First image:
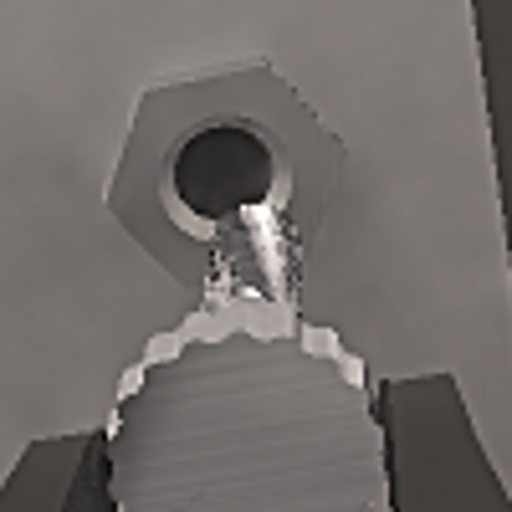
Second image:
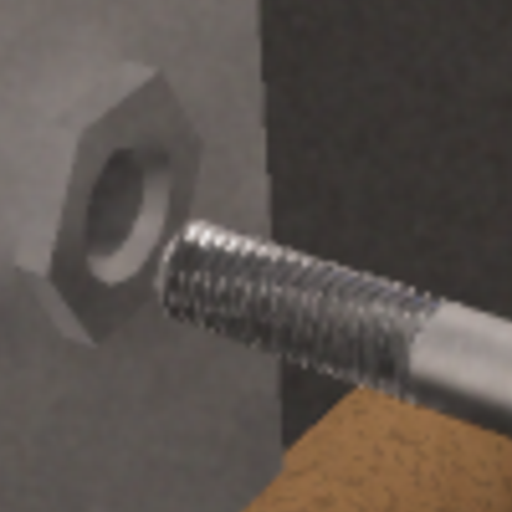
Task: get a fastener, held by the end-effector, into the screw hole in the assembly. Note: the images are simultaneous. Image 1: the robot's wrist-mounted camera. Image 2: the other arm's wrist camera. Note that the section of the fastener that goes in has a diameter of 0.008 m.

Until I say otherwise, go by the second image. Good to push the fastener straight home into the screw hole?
No. Tilt the fastener's back end 8° to the far side, pivoting on its tip. Shift the fastener 3.1 mm toward the top of the picture and 3.9 mm to the near side. Then slide it straight in.
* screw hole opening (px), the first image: (225, 179)
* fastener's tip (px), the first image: (255, 244)
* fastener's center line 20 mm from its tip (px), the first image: (252, 326)
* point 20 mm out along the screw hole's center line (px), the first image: (253, 263)
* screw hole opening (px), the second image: (128, 208)
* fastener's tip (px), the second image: (188, 268)
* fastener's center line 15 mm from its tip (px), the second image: (341, 321)
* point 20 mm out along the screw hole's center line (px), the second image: (352, 276)
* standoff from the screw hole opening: 4.4 mm
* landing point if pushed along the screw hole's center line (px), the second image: (141, 254)
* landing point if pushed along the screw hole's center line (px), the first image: (249, 227)

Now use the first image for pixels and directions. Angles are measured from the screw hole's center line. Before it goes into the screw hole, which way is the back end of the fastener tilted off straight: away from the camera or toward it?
The back end is tilted 5° toward the camera.

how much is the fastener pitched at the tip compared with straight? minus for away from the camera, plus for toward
-5°

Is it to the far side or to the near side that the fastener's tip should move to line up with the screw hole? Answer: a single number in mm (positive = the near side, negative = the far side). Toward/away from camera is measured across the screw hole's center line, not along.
+4.9

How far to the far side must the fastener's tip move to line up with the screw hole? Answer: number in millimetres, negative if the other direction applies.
-4.9
